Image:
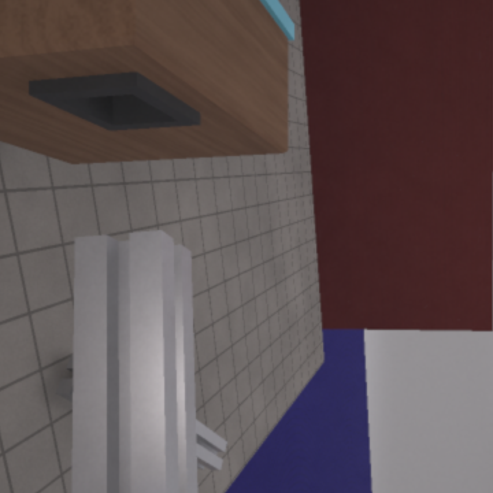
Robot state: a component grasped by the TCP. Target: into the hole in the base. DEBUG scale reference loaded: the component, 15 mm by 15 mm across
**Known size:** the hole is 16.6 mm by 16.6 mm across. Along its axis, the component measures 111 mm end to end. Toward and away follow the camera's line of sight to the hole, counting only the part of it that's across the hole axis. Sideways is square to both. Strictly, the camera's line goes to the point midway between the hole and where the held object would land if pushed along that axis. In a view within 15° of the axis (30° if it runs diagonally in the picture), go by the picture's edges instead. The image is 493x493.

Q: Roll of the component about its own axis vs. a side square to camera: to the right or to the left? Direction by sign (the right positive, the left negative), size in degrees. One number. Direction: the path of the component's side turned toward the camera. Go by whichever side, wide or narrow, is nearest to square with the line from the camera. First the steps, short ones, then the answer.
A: Across its leading end, its midline runs from [97, 248] to [177, 241]
Square to the camera, that would run from [92, 243] to [179, 246]
So it's rolled about 24° to the left
=> -24

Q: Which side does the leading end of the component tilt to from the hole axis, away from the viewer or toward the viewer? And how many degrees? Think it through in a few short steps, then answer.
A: If it were straight, the component would be seen about 85° from end-on
It's seen about 74° from end-on
Its tail end leans 85 - 74 = 11° toward the viewer, so its leading end points away from the viewer
=> away, 11°

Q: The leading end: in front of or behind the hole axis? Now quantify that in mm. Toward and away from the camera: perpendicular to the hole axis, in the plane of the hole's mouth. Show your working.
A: Leading end at [137, 245], hole at [121, 111]
Gap along the axis ≈ 29.6 mm
Pushed straight in, it lands at [137, 86]
Its miss has a component of 26.6 px toward the viewer
Scale that way ≈ 1.65 px/mm
Offset = 26.6 / 1.65 = 16.1 mm
=> in front, 16.1 mm

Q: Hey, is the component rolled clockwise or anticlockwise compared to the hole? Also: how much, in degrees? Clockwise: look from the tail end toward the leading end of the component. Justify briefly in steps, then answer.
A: Across its leading end, its midline runs from [97, 248] to [177, 241]
Matched to the hole, that would run from [101, 250] to [173, 239]
So it's rolled about 11° clockwise
=> clockwise, 11°

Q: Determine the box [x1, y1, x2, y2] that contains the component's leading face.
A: [74, 230, 191, 258]

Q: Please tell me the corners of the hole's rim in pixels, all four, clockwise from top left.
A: [57, 100], [132, 94], [178, 121], [112, 125]

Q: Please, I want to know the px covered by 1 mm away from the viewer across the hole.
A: 1.5

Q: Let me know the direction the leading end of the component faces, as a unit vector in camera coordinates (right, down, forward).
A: [-0.09, -0.98, 0.17]
